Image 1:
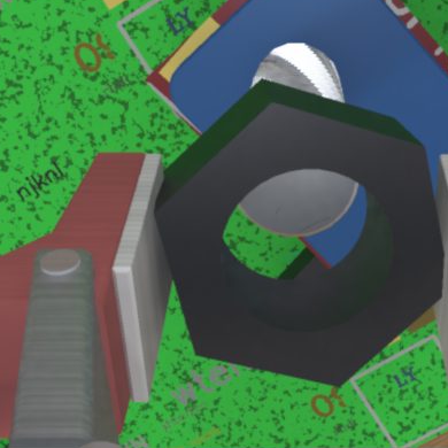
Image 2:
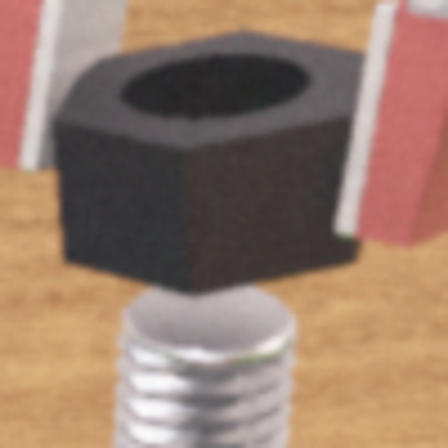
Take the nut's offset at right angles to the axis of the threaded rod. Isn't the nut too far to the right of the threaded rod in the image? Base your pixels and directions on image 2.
Yes

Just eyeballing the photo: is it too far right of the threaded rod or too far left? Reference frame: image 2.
It's too far right.

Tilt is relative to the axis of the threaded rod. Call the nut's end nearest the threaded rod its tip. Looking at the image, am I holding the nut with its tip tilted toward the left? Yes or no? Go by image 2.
No

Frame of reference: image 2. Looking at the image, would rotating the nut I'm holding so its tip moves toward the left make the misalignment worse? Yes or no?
No

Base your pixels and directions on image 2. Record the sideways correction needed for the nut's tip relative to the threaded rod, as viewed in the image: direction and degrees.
Left, 6°

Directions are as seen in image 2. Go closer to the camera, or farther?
Closer.

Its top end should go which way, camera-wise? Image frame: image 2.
Toward the camera.
